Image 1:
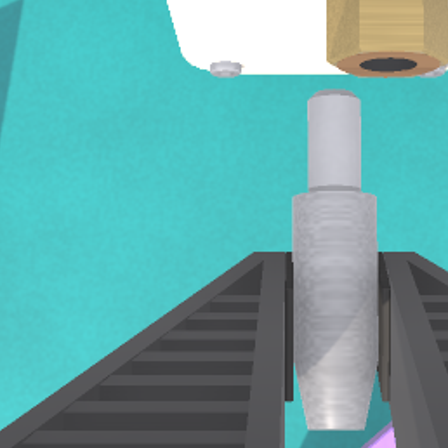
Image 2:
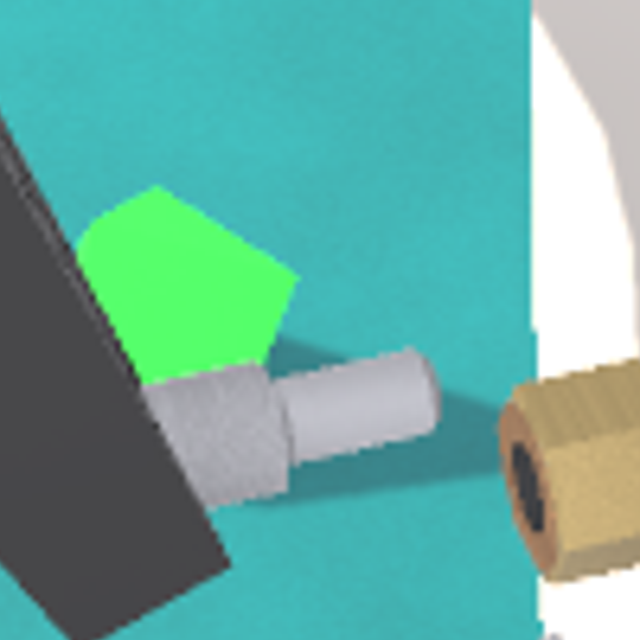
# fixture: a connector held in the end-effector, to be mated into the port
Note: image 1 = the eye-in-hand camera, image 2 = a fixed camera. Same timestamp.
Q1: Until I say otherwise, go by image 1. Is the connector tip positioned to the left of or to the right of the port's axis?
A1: Left
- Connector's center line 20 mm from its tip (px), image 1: (335, 285)
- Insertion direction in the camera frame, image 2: [0.94, -0.22, 0.27]
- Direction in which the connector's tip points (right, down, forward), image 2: [0.94, -0.22, 0.27]
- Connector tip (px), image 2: (432, 388)
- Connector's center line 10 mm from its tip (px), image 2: (283, 422)
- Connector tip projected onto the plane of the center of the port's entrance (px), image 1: (333, 53)
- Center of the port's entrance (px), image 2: (528, 487)
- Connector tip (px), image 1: (334, 93)
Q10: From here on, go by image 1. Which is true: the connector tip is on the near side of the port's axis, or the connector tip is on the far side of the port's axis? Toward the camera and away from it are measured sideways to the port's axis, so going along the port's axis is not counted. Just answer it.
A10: Near side
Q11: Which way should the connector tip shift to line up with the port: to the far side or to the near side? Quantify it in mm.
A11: Far side, 5 mm
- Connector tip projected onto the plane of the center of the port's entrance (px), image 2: (497, 373)
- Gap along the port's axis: 4 mm
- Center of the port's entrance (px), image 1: (388, 64)
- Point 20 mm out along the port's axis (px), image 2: (229, 557)
